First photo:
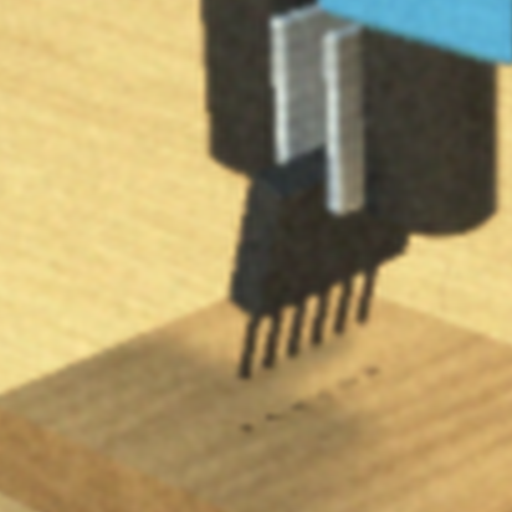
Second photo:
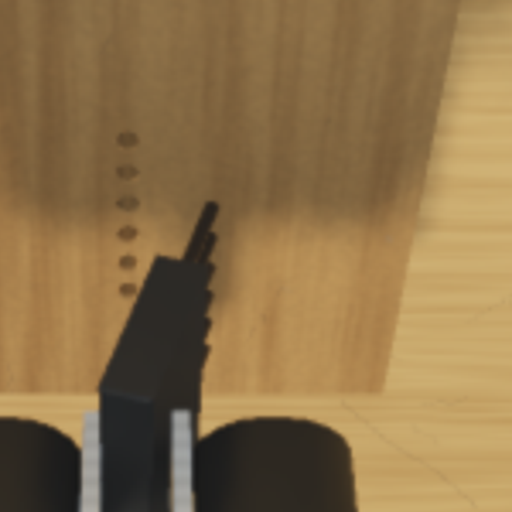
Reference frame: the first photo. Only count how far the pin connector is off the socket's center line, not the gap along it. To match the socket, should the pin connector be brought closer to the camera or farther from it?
Closer

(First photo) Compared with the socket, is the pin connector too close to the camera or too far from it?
Too far

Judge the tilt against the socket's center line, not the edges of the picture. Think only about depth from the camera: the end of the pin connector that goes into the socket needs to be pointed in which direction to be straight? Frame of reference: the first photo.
Toward the camera

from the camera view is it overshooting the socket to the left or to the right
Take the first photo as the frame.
to the left

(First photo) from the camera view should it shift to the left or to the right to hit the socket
to the right

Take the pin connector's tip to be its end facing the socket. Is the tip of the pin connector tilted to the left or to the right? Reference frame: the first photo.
The tip is tilted to the left.

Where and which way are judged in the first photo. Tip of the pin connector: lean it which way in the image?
Right
